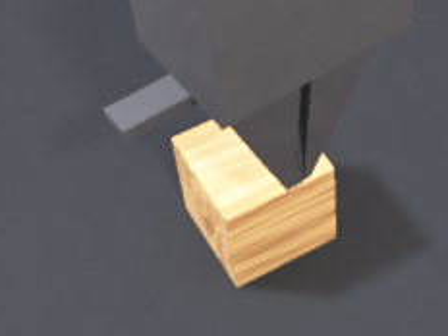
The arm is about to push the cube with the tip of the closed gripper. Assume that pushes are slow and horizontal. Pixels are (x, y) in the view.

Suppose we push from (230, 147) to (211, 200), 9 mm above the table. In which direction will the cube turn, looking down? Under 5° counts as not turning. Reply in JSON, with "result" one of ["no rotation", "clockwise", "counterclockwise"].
{"result": "counterclockwise"}
